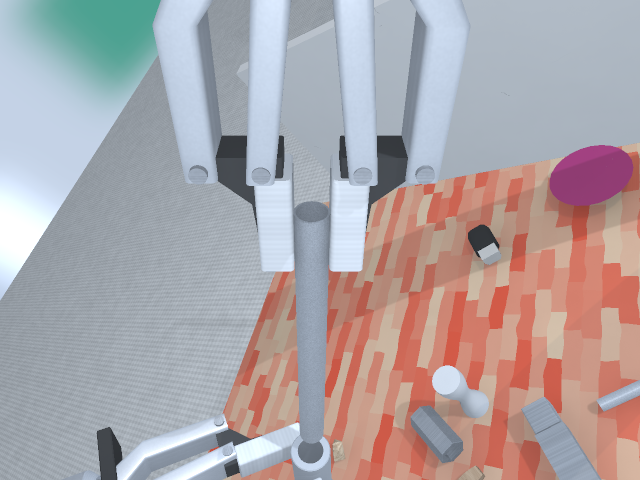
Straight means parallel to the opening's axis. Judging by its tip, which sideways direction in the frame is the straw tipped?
Left

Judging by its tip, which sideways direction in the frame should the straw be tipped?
Right

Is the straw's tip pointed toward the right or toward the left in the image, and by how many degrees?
Toward the left, 2°

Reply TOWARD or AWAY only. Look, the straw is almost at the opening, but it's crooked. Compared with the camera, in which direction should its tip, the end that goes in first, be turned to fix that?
AWAY

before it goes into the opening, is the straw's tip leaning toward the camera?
yes

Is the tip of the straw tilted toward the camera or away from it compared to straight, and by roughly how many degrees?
Toward the camera, 3°

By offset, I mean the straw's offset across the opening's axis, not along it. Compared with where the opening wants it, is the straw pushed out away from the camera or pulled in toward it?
Pushed out

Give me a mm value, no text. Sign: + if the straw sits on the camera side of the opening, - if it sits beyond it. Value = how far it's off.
-3.7

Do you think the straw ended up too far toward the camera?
No

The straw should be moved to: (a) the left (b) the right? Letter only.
a

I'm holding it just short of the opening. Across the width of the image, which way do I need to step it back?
To the left.

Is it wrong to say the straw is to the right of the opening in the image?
No
